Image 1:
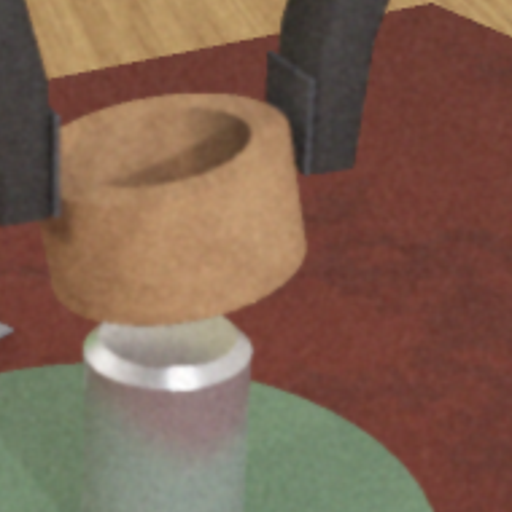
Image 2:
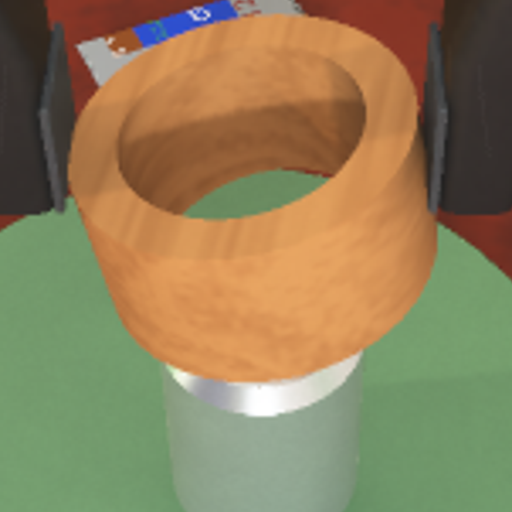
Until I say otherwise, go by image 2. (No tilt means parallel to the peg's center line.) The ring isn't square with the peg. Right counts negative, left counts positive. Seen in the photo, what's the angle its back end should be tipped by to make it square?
-10°
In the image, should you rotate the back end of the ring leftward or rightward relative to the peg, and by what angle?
Rightward, 10°
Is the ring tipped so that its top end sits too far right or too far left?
left
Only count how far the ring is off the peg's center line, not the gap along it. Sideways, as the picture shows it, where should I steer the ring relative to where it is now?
Further left
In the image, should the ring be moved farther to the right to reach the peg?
No
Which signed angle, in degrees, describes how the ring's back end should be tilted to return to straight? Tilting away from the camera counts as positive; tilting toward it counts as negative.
-4°
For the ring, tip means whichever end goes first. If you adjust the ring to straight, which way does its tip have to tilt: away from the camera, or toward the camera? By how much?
Away from the camera, 4 degrees
